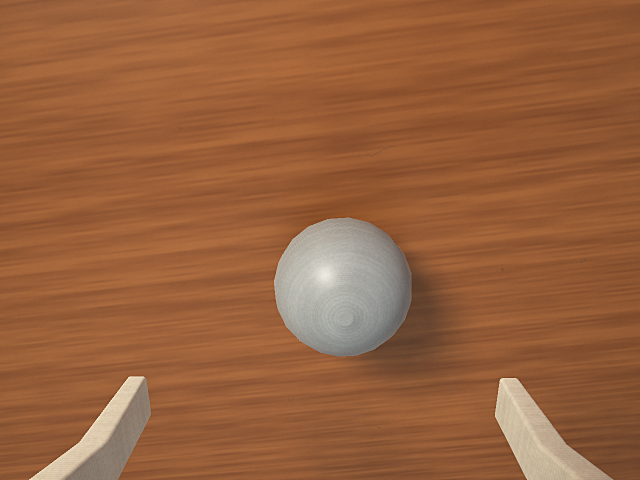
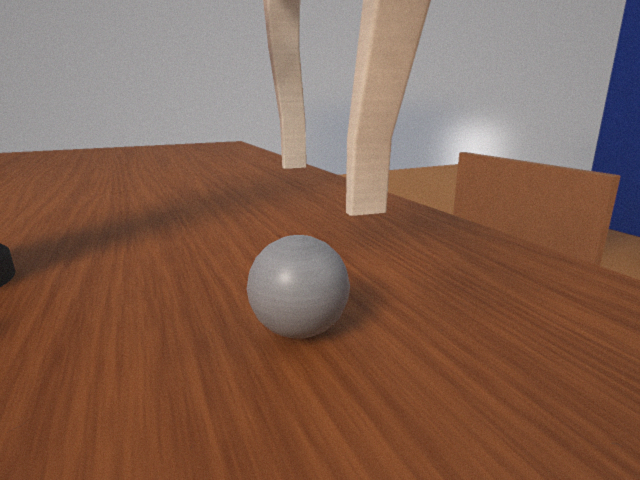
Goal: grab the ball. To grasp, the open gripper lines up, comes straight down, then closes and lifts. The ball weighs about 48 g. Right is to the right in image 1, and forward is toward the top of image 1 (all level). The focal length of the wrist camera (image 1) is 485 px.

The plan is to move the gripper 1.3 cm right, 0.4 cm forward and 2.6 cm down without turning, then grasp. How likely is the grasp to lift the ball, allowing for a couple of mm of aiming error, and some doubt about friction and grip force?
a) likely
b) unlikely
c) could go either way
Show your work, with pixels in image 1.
Open fingertips: (210, 339) and (510, 340)
Their height above the table: 5.6 cm
Way in: clear.
Between the pads: nothing. They close 0.2 cm short of it.
Answer: b

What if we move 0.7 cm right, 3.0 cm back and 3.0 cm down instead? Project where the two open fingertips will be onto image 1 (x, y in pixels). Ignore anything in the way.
(204, 412) and (479, 414)

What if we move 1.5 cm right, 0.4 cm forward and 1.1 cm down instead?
(208, 364) and (535, 365)
